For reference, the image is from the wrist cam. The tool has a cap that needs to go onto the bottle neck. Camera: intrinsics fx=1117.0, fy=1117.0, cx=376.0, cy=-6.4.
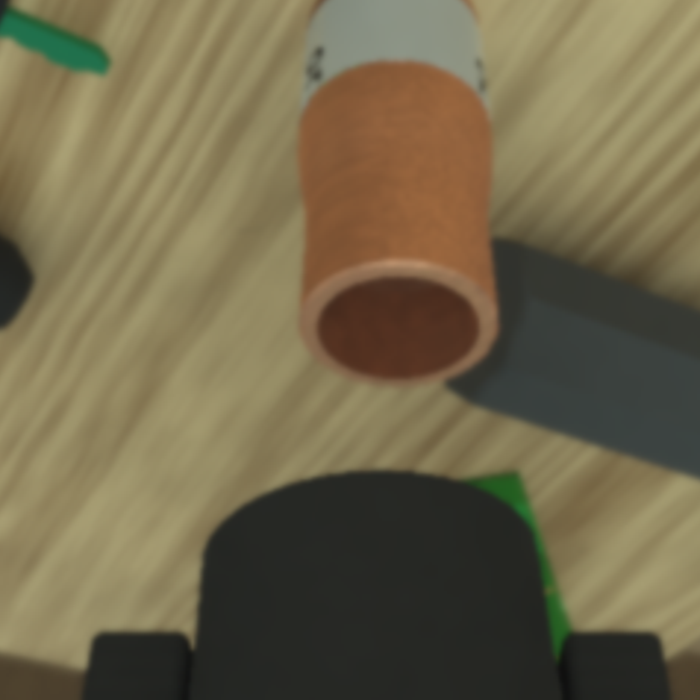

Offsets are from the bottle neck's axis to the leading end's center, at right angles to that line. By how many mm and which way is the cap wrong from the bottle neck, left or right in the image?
3.4 mm left

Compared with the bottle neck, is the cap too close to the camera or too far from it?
Too close

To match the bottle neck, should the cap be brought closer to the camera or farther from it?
Farther

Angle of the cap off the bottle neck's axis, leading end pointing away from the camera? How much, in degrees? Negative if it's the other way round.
0

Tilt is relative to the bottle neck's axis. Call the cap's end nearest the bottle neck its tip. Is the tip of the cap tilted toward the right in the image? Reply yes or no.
no

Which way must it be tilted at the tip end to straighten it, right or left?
right
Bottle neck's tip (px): (398, 329)
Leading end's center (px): (370, 561)
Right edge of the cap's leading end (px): (537, 554)
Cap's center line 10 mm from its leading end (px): (374, 670)
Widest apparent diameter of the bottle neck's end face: 191 px
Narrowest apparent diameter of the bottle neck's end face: 121 px
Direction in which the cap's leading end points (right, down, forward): [-0.04, -0.59, 0.81]
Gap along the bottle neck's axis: 41.2 mm
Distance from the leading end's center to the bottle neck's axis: 18.1 mm
